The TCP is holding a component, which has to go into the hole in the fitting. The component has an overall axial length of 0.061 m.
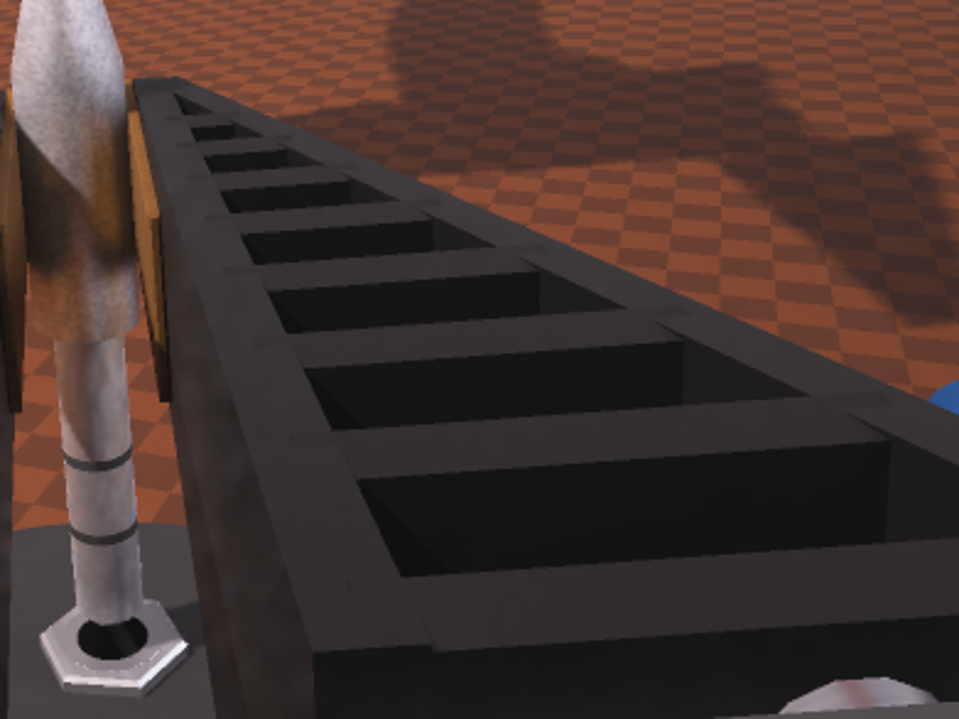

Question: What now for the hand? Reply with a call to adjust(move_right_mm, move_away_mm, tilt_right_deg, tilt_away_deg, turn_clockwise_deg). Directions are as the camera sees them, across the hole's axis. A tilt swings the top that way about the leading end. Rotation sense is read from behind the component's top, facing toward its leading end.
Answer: adjust(0.0, -0.2, 0, 0, 0)
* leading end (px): [110, 610]
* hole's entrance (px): [112, 636]
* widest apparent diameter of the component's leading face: 46 px
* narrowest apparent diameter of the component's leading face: 30 px
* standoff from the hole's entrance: 2.7 mm
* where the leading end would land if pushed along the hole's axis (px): [112, 634]
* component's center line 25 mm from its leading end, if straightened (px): [91, 368]
